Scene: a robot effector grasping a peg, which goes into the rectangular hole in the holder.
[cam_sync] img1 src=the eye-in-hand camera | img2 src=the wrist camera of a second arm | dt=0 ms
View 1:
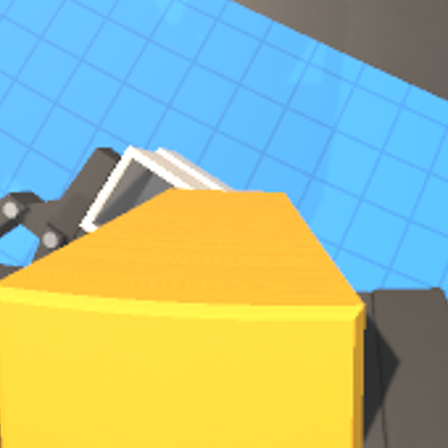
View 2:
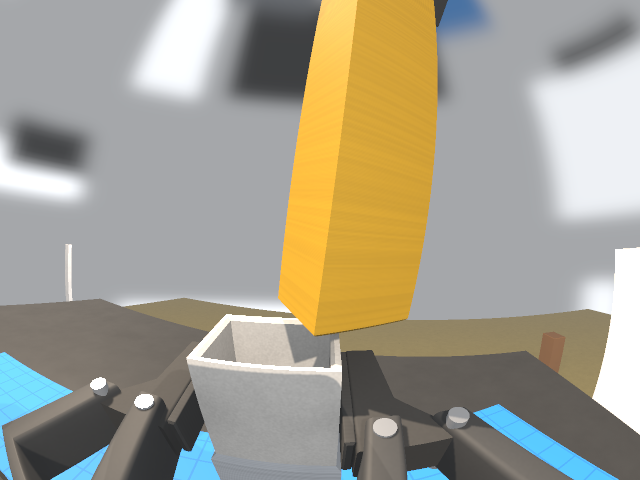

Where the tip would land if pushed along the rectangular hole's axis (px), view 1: (228, 230)
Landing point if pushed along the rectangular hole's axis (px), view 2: (341, 325)
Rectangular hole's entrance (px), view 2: (270, 338)
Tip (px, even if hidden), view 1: (226, 231)
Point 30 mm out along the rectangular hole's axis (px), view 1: (122, 226)
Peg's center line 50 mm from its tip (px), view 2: (368, 124)
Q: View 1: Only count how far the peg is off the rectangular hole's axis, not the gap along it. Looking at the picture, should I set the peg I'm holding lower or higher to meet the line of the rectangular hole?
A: higher
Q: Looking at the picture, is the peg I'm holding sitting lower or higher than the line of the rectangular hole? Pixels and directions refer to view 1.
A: lower
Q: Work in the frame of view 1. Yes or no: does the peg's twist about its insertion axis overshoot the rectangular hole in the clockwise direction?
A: No
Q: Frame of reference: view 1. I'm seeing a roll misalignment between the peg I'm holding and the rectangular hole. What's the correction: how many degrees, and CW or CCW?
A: 30° CW
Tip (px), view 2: (342, 312)
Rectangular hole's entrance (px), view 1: (155, 221)
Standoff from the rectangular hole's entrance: 3.7 mm
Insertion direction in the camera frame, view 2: [0.00, 0.99, 0.12]
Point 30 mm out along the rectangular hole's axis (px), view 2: (265, 214)
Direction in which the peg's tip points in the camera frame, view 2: [-0.13, 0.98, 0.13]
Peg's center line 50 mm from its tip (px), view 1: (217, 266)
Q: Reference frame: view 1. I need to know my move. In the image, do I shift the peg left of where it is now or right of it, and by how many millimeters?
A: Left of it, 19.8 mm
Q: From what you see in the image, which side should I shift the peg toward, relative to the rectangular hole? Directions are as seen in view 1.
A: The left
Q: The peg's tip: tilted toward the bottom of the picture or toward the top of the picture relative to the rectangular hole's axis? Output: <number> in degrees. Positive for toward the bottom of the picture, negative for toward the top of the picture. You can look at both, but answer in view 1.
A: -4
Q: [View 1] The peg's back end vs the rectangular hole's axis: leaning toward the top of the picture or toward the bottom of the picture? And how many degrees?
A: Down, 4°
